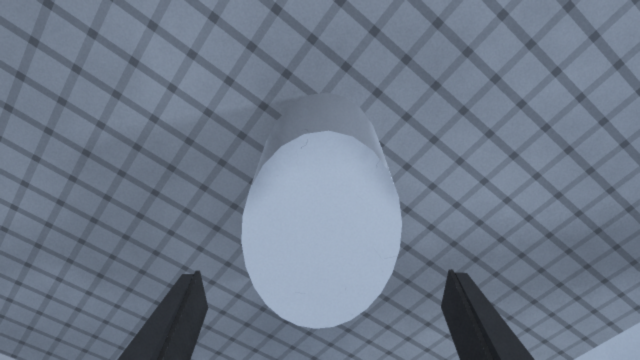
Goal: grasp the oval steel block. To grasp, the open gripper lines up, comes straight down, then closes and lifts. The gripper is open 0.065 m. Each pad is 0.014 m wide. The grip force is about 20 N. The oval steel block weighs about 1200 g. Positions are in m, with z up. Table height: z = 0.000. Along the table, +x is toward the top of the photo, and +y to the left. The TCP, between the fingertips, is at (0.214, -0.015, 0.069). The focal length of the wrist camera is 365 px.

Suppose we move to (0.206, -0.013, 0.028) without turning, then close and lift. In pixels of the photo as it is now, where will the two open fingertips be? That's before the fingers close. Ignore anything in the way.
(233, 223) and (404, 222)

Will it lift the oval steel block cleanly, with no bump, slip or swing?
Yes
